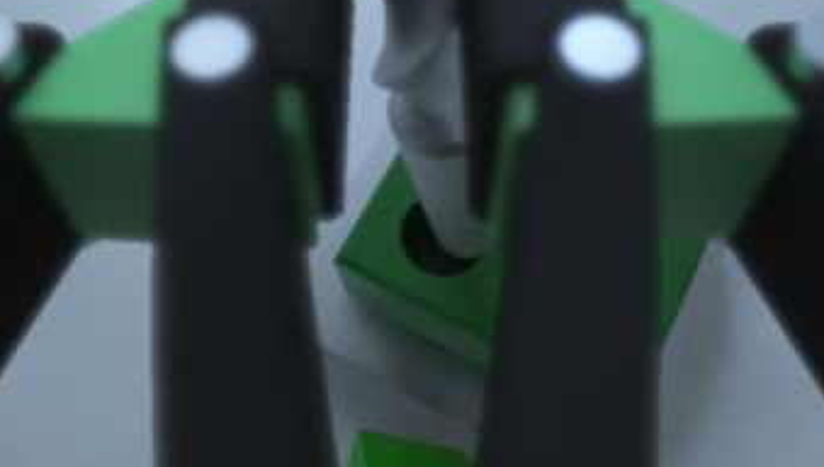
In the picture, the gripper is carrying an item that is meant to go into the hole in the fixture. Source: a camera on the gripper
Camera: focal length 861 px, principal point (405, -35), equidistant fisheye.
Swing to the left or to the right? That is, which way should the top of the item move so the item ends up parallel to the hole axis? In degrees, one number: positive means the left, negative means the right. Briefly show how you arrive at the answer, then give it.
Bottom at (469, 224)
50 mm back along its center line: (447, 127)
If it were straight, that would be at (499, 125)
The difference has a component of 51.9 px to the left
At about 8.49 px/mm, that's 51.9 / 8.49 = 6.1 mm
Its top leans asin(6.1 / 50) = 7° that way, so its bottom points to the right
=> -7

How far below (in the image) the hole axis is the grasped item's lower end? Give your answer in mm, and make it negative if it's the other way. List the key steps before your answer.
Bottom at (469, 224), hole at (444, 234)
Gap along the axis ≈ 8.9 mm
Pushed straight in, it lands at (466, 235)
Its miss has a component of 1.8 px toward the bottom of the picture
Scale that way ≈ 5.32 px/mm
Offset = 1.8 / 5.32 = 0.3 mm
=> 0.3

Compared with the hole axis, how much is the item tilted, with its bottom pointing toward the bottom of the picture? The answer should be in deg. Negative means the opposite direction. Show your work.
Bottom at (469, 224)
50 mm back along its center line: (447, 127)
If it were straight, that would be at (499, 125)
The difference has a component of 0.9 px toward the bottom of the picture
At about 7.97 px/mm, that's 0.9 / 7.97 = 0.1 mm
Its top leans asin(0.1 / 50) = 0° that way
=> 0

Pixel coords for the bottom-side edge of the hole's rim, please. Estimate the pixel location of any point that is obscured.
(444, 276)

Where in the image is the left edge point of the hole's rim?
(399, 234)

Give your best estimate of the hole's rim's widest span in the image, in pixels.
88

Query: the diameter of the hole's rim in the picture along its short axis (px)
84

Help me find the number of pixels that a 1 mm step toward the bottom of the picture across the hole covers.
5.3

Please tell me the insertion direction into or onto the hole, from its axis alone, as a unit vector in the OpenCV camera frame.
[0.00, 0.51, 0.86]

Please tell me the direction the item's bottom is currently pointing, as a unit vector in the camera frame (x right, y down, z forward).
[0.12, 0.50, 0.86]

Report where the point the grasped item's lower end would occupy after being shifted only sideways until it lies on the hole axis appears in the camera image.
(446, 222)

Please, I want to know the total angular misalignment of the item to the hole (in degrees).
7
